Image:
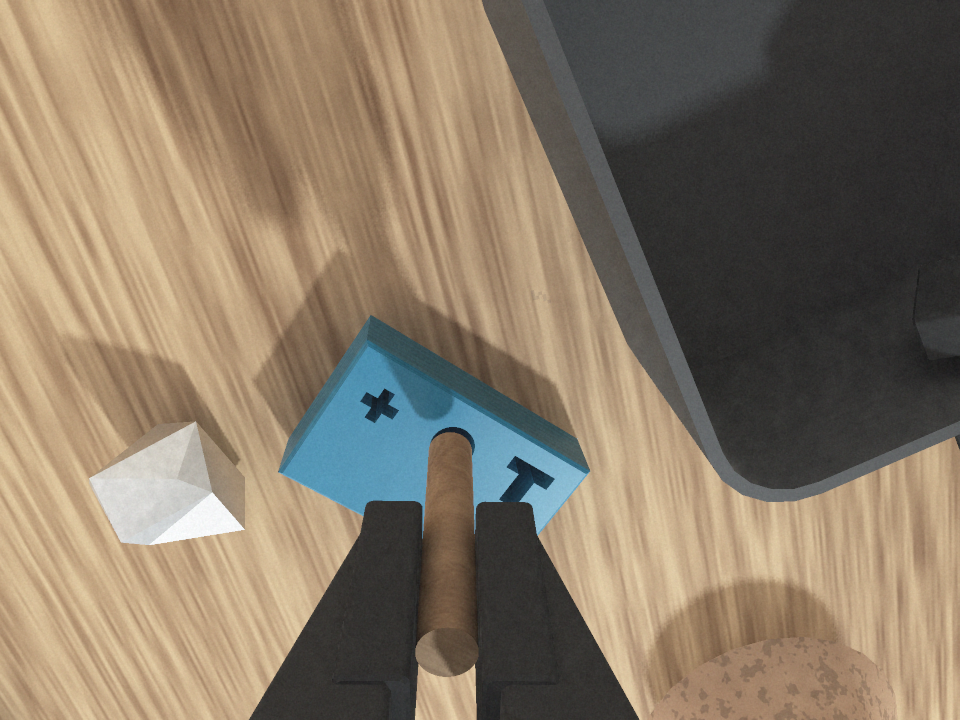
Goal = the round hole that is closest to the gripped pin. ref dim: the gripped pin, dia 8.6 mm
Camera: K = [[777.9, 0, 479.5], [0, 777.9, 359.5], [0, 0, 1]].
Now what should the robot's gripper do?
Swing the gripped pin's rear end 3.0 degrees right, pivoting on its tip. Move the gripped pin 0.5 mm right and 3.3 mm to the far side. Then guide it straight in.
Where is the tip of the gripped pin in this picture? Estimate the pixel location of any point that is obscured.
[450, 451]
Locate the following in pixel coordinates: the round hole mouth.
[452, 447]
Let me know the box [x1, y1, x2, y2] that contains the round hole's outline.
[429, 427, 474, 466]
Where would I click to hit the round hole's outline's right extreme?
[474, 444]
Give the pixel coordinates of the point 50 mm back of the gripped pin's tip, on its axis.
[447, 628]
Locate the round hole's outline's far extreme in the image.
[454, 466]
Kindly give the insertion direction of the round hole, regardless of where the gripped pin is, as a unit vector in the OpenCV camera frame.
[-0.08, -0.38, 0.92]
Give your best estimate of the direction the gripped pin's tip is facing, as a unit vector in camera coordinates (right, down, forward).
[-0.03, -0.39, 0.92]
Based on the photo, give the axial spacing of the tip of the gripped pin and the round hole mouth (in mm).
7.7 mm
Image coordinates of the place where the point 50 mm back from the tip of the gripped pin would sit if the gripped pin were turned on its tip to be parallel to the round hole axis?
[465, 624]
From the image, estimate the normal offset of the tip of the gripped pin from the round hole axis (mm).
3.4 mm
